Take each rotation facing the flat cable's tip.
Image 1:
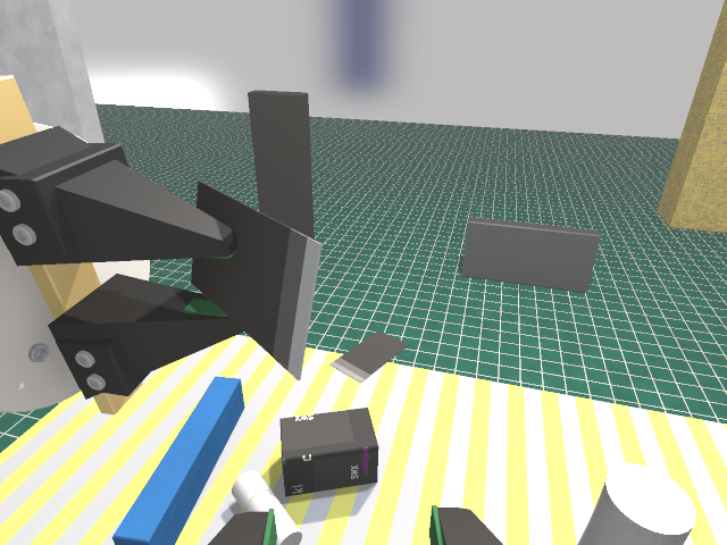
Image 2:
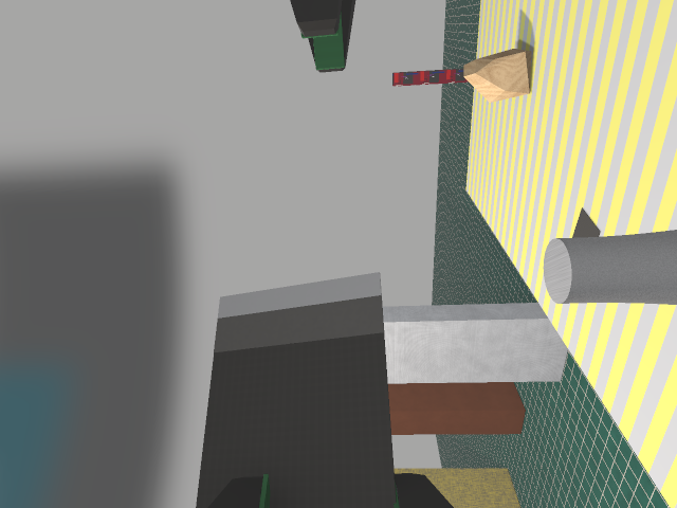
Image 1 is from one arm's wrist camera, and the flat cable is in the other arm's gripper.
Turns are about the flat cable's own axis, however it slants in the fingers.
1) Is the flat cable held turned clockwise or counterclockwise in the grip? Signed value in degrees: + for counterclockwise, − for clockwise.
-19

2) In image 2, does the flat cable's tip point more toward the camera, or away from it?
Away

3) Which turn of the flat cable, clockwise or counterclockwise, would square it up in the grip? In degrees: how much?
Counterclockwise, 19 degrees
